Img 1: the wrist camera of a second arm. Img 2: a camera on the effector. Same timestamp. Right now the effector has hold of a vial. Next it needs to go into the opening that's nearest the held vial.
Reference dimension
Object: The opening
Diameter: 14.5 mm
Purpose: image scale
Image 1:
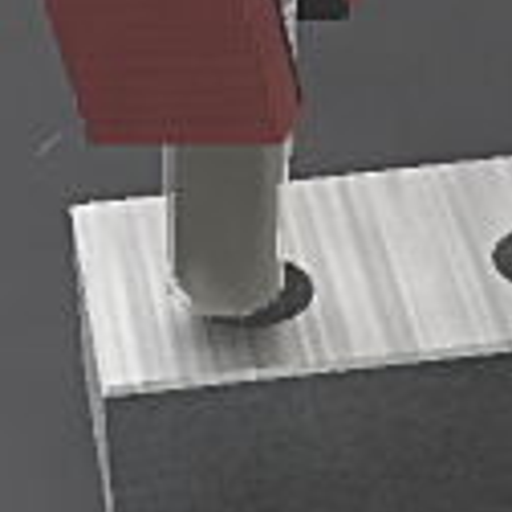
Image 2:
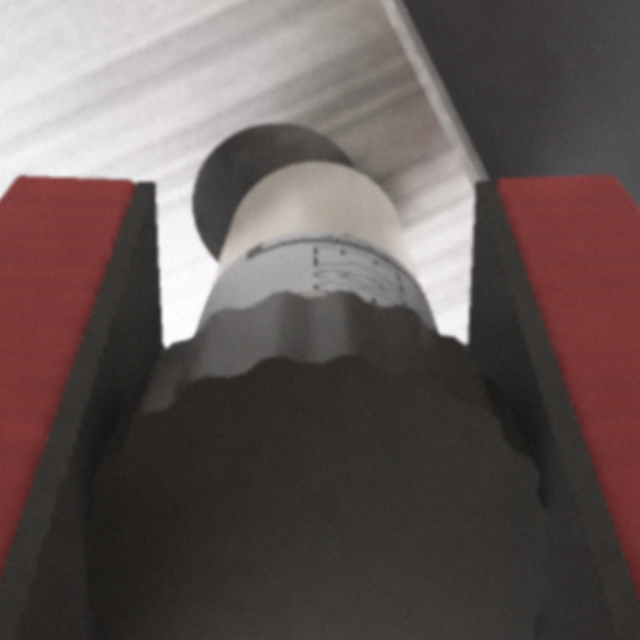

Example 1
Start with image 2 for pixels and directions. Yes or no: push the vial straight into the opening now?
No. Swing the vial's tail end 5° away from the camera, pivoting on its tip. Shift the vial 3.7 mm left and 1.4 mm towards the camera. Then slide it straight in.
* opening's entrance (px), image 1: (252, 291)
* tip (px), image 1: (223, 283)
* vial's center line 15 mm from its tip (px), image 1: (226, 178)
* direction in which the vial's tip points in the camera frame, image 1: [0.03, 0.80, 0.60]
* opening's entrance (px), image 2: (278, 207)
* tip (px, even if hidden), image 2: (316, 243)
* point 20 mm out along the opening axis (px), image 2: (253, 287)
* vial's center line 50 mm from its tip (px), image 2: (317, 513)
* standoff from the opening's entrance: 2.9 mm
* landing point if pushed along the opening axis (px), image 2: (318, 233)
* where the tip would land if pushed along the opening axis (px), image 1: (225, 304)
